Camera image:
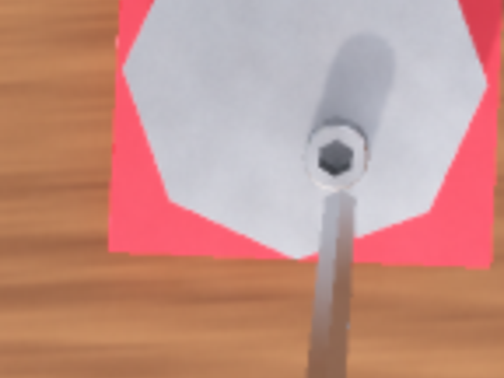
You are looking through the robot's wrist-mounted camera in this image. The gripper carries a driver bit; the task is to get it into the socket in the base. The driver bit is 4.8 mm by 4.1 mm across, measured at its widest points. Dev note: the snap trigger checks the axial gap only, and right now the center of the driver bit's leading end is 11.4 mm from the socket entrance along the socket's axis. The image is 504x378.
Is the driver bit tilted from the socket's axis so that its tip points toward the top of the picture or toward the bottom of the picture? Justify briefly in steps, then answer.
Tip at (340, 204)
30 mm back along its center line: (327, 360)
If it were straight, that would be at (330, 275)
The difference has a component of 90.5 px toward the bottom of the picture
At about 9.42 px/mm, that's 90.5 / 9.42 = 9.6 mm
Its back end leans asin(9.6 / 30) = 19° that way, so its tip points toward the top of the picture
Final answer: Up

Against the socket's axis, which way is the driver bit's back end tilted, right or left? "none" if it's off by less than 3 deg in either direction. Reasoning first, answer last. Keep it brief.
Tip at (340, 204)
30 mm back along its center line: (327, 360)
If it were straight, that would be at (330, 275)
The difference has a component of 3.2 px left
At about 9.39 px/mm, that's 3.2 / 9.39 = 0.3 mm
Its back end leans asin(0.3 / 30) = 1° that way, so its tip points right
Final answer: none

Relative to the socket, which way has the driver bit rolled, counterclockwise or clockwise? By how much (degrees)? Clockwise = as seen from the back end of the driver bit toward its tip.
0 deg

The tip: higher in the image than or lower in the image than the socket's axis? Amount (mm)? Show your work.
Tip at (340, 204), socket at (335, 158)
Gap along the axis ≈ 11.4 mm
Pushed straight in, it lands at (343, 183)
Its miss has a component of 25.5 px toward the bottom of the picture
Scale that way ≈ 7.21 px/mm
Offset = 25.5 / 7.21 = 3.5 mm
Final answer: 3.5 mm lower
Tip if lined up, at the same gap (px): (332, 177)
